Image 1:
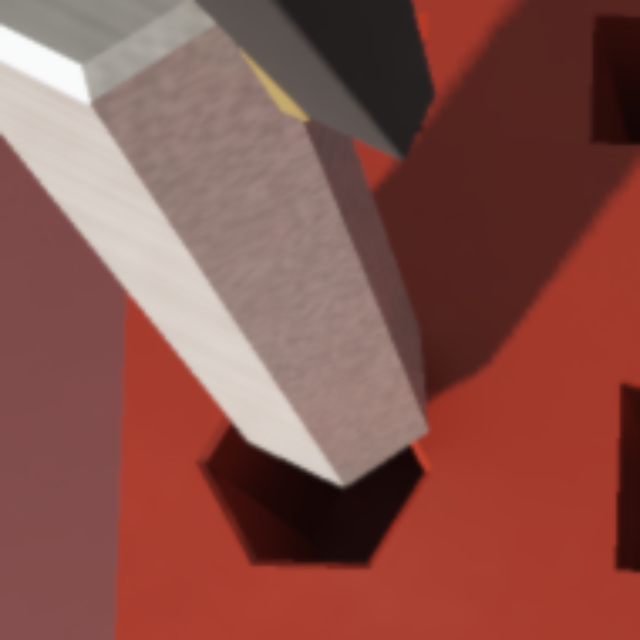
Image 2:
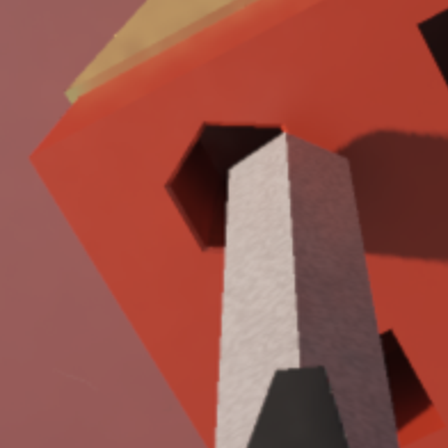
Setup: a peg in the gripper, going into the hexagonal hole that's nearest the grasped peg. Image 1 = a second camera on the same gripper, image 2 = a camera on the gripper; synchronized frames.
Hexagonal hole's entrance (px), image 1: [313, 465]
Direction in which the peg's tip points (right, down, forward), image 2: [-0.04, -0.41, 0.91]
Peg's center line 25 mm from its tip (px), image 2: [296, 262]
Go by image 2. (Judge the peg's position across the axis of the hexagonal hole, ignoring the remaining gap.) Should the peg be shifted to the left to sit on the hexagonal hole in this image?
Yes
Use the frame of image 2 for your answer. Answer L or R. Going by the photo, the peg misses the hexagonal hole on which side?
R
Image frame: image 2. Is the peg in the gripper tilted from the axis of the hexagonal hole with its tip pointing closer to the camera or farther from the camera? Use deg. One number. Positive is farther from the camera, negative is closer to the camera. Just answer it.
-6
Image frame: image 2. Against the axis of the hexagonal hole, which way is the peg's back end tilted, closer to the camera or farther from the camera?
Farther
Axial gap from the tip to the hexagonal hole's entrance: 4 mm
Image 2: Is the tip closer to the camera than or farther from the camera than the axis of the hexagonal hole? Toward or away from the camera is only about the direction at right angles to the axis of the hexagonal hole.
Closer
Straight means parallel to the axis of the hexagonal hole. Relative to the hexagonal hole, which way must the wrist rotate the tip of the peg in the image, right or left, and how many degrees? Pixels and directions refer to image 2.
Right, 3 degrees
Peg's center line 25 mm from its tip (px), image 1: [295, 315]
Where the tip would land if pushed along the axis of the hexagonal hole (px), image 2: [292, 186]
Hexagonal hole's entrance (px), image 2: [242, 189]
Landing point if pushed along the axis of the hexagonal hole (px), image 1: [346, 399]
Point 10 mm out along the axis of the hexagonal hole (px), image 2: [238, 207]
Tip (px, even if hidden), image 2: [291, 193]
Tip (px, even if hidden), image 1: [336, 388]
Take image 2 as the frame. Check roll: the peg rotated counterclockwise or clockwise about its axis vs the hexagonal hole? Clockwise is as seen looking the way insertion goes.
Clockwise
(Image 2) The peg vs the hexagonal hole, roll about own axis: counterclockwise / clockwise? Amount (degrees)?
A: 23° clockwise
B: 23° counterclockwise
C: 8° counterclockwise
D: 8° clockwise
A
